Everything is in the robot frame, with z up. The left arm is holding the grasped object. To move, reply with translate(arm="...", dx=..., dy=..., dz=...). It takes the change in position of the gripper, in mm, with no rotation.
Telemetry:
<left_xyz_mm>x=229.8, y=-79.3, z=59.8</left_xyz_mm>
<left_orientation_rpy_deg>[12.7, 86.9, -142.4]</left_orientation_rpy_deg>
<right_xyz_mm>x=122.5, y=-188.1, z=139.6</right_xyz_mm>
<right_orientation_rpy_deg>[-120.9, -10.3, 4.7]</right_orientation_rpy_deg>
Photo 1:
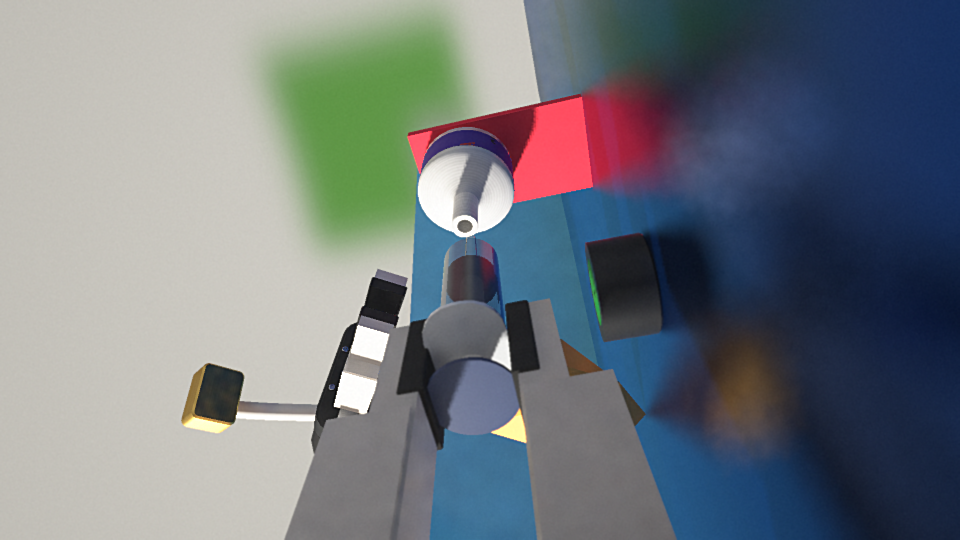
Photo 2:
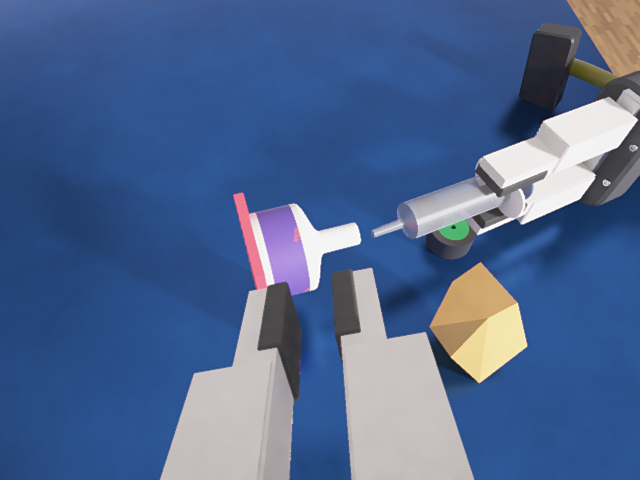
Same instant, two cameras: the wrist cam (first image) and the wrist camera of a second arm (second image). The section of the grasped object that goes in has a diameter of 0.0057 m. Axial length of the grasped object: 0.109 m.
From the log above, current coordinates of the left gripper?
x=229.8, y=-79.3, z=59.8
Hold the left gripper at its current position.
translate(arm="left", dx=0.0, dy=0.0, dz=0.0)
